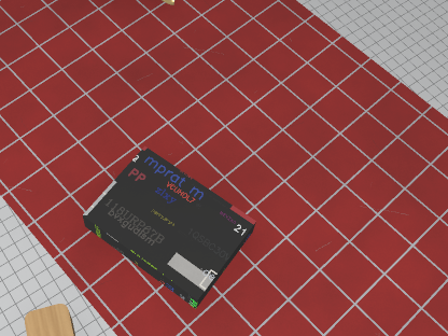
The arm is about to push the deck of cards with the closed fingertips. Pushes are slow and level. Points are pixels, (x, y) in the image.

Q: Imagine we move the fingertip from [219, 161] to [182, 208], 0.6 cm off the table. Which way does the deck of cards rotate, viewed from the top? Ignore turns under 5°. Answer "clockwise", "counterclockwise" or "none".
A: none
